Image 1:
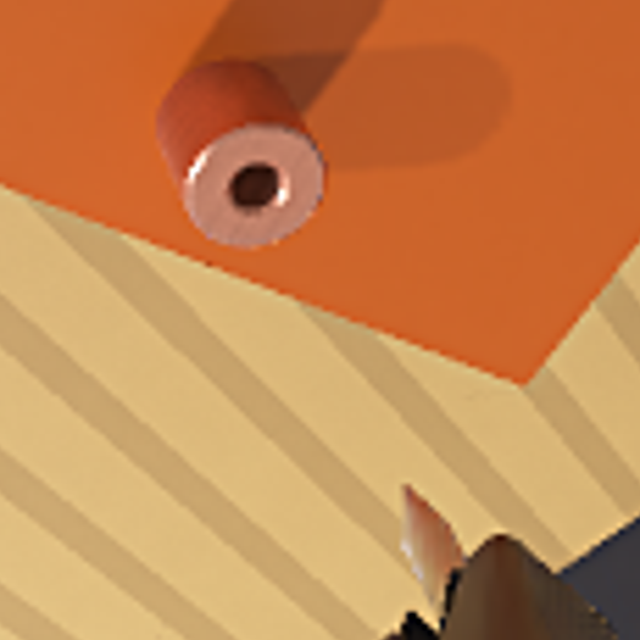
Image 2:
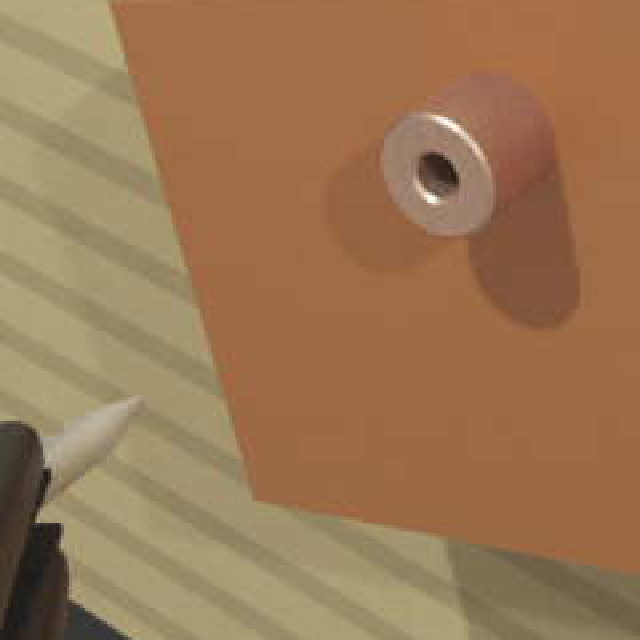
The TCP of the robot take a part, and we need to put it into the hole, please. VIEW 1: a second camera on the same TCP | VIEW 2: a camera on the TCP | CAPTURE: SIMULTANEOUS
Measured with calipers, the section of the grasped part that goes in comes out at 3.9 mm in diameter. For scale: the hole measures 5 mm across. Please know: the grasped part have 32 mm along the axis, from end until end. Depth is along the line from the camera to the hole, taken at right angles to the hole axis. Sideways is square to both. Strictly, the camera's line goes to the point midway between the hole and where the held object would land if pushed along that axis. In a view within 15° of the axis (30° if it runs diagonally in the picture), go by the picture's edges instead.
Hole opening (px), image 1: (257, 189)
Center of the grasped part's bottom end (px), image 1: (405, 486)
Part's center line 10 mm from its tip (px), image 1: (444, 572)
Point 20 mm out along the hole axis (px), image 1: (320, 319)
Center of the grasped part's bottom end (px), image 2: (143, 397)
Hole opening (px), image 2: (434, 177)
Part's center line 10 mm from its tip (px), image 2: (59, 462)
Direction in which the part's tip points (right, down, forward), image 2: [0.53, -0.40, 0.75]
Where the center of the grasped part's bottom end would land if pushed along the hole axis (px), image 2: (437, 182)
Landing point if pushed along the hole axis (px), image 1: (258, 184)
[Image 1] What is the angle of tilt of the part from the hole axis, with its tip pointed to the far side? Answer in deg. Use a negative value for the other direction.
2
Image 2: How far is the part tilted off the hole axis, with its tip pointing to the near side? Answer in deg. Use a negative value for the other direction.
-2
